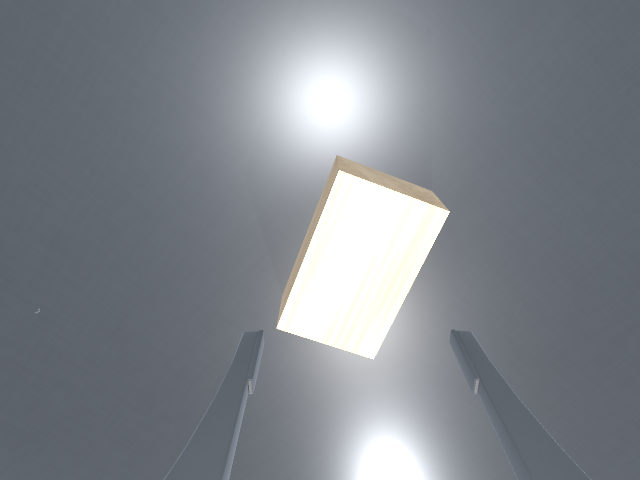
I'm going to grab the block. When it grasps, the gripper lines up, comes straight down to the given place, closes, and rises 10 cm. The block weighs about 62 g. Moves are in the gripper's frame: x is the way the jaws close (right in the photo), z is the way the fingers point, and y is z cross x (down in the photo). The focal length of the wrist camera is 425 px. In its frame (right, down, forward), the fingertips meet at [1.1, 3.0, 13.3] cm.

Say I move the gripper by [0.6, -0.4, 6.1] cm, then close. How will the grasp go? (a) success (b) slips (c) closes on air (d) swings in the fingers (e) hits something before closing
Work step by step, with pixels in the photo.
Open fingertips: [296, 248] and [427, 248]
Their height above the table: 1.6 cm
Way in: clear.
The fingers overlap it by 1.4 cm from their tips.
Width at the pads: 5.0 cm
Once gripped, the pads press on it about 20° from head-on.
Weight: about 62 g
Center of mass: [355, 258], 0.6 cm horizontally from the middle of where it's gripped
The pads can hold that.
Answer: a
